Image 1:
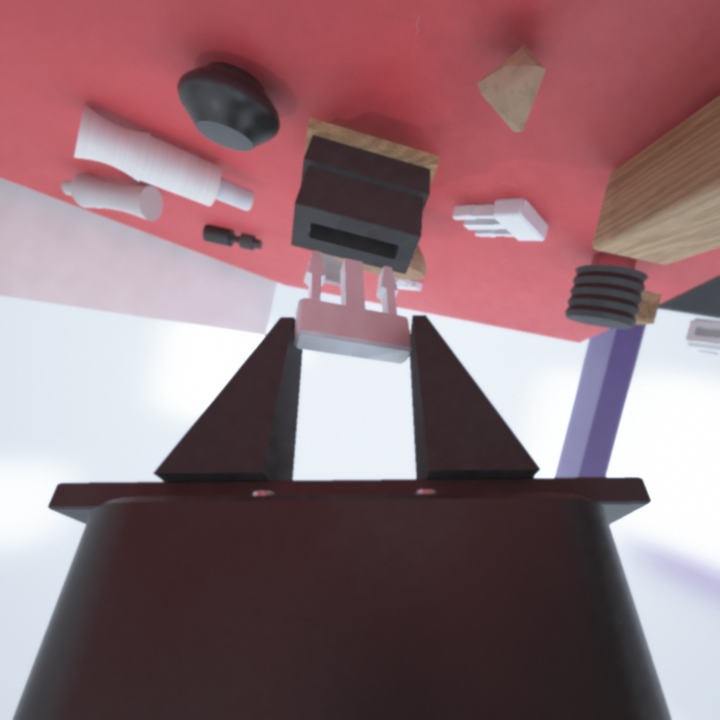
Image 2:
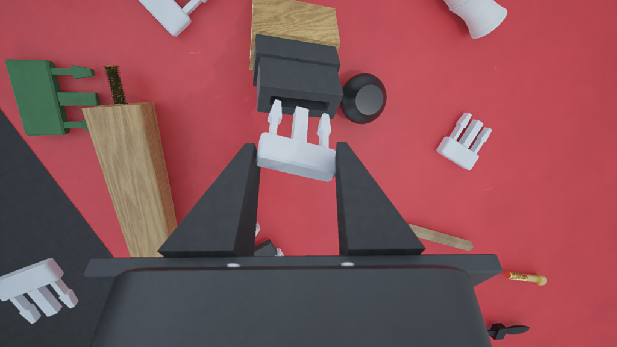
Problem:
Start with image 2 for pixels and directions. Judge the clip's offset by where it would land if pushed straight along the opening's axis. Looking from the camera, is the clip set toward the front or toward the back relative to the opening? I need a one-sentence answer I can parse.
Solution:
It is set toward the front.
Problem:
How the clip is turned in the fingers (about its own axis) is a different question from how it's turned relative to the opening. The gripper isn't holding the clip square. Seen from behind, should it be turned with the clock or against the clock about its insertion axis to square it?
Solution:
It should be turned against the clock.
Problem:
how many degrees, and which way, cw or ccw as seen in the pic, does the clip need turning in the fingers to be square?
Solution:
19.6° ccw
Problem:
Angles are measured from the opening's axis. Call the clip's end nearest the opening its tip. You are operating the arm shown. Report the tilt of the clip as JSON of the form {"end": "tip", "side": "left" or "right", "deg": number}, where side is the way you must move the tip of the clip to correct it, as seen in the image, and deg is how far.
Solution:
{"end": "tip", "side": "left", "deg": 8.7}
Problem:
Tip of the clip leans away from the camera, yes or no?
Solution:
Yes
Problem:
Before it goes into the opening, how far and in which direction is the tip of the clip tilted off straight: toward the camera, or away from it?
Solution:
1.6° away from the camera
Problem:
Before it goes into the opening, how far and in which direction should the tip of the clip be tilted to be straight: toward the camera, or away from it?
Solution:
1.6° toward the camera
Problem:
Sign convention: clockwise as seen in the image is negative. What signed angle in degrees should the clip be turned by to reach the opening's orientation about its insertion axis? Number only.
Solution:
5.1
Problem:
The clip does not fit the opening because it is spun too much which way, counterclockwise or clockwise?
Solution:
clockwise
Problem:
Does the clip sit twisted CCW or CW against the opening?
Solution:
It sits twisted 5.1° CW.
